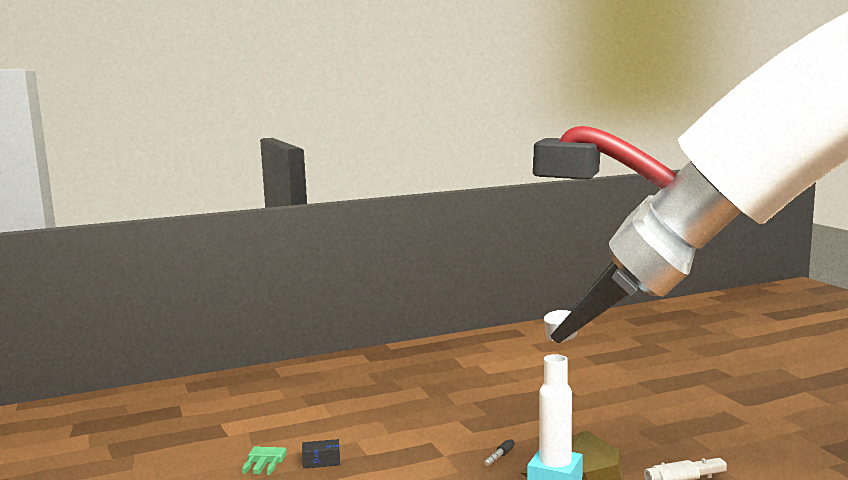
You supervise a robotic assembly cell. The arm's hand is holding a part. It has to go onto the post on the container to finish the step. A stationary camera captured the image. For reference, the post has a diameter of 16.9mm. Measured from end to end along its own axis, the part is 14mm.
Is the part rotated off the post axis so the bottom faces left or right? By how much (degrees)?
Right, 6°
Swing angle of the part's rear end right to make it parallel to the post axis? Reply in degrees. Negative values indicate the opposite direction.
6
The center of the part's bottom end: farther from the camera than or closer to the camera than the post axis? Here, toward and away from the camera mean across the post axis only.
Farther
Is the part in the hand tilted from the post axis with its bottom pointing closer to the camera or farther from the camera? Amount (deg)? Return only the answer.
Farther, 9°
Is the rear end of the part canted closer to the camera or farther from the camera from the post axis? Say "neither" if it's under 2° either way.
Closer
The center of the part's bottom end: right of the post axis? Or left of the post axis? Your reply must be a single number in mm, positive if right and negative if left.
4.1
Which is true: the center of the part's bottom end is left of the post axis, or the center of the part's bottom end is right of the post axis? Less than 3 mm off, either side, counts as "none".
Right
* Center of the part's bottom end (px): (561,334)
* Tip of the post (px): (555,358)
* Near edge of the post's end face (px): (555,362)
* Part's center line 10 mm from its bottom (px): (560,322)
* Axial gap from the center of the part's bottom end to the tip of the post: 13.1 mm
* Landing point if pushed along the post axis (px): (561,351)
